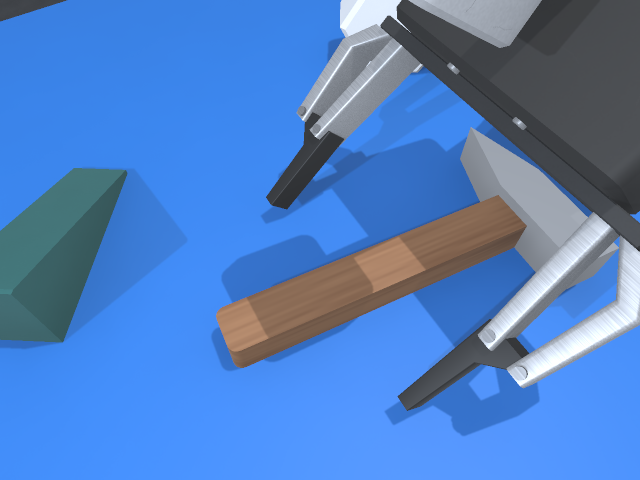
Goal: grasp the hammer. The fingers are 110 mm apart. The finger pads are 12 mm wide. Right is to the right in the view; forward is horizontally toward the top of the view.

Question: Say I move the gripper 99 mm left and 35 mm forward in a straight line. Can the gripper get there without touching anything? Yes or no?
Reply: No
